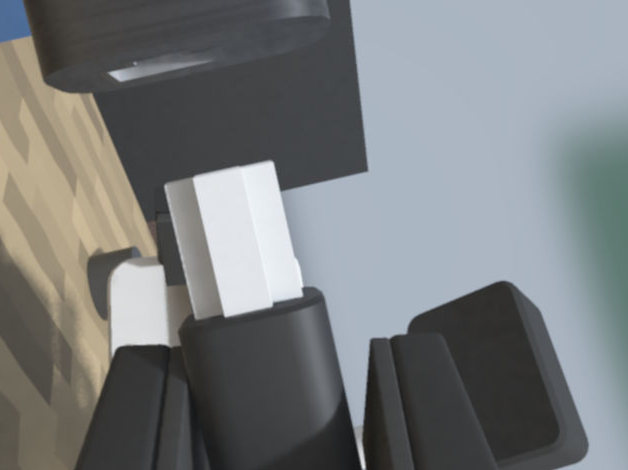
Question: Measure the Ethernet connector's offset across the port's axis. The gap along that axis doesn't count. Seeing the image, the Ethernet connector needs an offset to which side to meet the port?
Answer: The left
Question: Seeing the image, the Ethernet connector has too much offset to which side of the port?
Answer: The right
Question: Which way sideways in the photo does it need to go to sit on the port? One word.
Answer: left
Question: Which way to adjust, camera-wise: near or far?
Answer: Far.
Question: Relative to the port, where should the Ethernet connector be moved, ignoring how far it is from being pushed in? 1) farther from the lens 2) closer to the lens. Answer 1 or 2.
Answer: 1
